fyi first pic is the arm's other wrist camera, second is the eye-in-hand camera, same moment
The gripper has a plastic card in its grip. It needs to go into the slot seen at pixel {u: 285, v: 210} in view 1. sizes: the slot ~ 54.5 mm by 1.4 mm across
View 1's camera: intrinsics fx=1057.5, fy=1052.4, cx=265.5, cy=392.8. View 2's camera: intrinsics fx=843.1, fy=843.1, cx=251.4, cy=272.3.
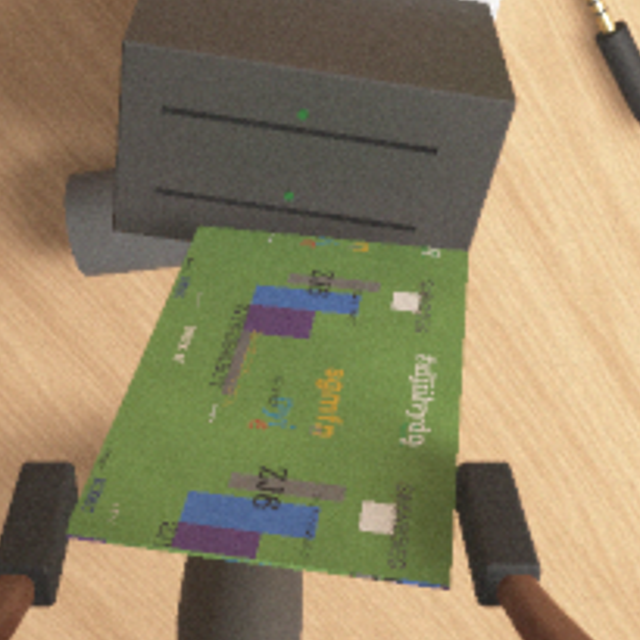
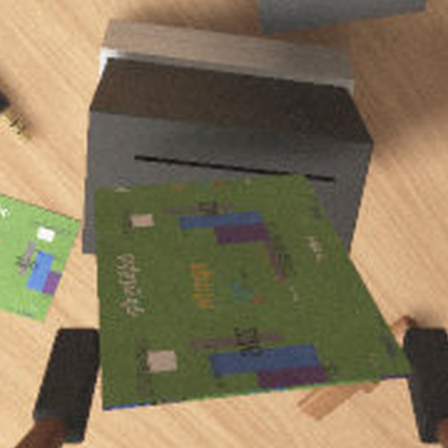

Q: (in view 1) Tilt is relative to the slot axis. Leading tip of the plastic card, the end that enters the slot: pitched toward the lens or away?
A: Away

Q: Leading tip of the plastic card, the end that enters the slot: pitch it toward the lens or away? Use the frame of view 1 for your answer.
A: Toward the lens

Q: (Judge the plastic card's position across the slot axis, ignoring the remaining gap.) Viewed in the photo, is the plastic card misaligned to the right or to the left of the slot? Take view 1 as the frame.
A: Right

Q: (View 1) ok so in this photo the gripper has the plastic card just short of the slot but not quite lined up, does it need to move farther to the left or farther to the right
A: farther to the left

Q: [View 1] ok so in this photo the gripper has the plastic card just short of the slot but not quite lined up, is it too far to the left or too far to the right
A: too far to the right

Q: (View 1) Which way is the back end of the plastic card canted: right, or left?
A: It's canted left.

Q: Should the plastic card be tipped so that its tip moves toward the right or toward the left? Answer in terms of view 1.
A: Its tip should move toward the left.

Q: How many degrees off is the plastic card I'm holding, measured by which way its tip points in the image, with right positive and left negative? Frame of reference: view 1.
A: 7°

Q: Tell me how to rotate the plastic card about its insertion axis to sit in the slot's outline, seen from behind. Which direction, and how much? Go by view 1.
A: Clockwise, 8 degrees
